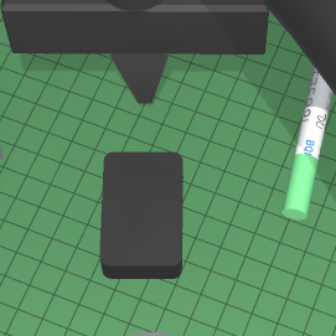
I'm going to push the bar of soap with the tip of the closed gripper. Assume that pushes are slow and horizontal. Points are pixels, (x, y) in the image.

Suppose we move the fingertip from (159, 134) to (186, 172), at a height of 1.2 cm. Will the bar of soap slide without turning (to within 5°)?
No
